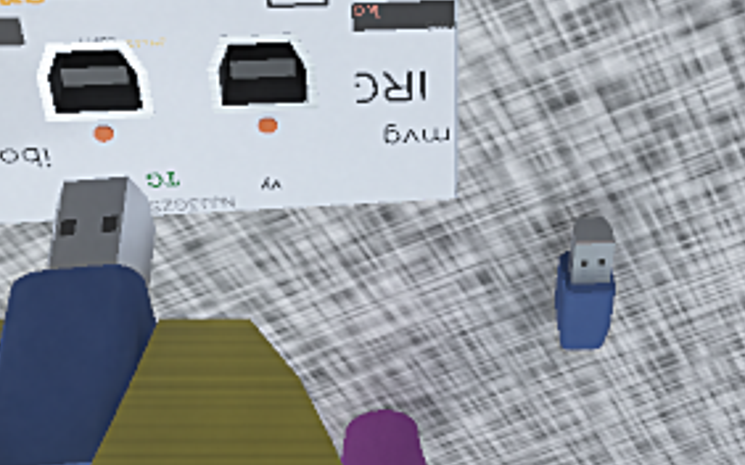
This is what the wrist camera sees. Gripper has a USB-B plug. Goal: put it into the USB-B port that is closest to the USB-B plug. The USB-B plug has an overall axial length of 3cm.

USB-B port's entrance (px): [93, 81]
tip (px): [104, 203]
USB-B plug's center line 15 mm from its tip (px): [84, 340]
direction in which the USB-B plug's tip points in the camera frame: [-0.12, -0.65, 0.75]
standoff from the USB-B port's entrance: 18.1 mm
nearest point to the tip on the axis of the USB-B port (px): [66, 208]
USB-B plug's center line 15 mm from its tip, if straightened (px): [80, 332]
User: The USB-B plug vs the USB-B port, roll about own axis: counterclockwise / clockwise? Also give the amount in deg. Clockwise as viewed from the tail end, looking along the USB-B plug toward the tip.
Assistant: 2 deg counterclockwise
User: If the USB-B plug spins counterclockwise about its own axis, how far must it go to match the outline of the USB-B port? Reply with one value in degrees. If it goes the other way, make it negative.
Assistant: -2
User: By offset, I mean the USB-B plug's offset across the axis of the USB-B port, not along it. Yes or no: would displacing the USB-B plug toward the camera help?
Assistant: No
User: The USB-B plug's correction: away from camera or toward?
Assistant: Away from the camera.
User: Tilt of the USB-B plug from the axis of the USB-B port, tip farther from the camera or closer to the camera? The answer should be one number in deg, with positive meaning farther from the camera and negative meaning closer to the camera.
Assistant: -4
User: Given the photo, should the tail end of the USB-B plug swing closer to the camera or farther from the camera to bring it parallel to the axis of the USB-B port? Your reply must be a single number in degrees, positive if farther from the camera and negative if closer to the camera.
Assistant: -4
